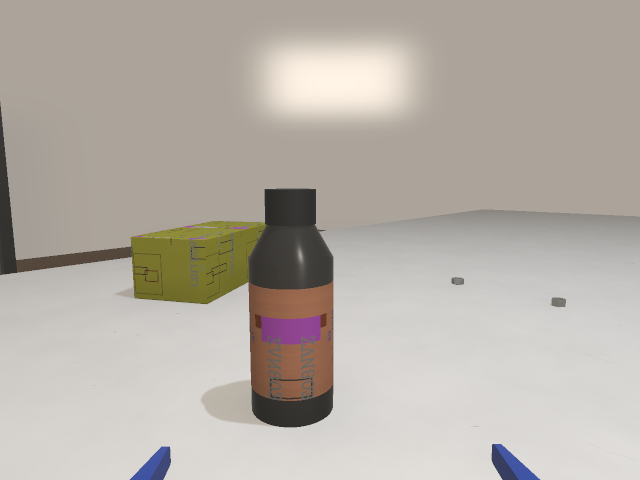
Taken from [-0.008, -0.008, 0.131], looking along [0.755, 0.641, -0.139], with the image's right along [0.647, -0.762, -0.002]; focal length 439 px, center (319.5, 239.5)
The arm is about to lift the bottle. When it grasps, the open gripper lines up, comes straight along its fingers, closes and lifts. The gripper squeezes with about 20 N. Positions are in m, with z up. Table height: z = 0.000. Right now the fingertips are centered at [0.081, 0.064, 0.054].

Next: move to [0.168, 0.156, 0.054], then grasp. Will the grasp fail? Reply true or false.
false

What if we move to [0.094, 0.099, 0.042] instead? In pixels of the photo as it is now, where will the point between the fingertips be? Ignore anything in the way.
[277, 426]

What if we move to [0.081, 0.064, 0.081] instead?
[331, 363]

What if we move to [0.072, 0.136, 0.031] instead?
[166, 443]
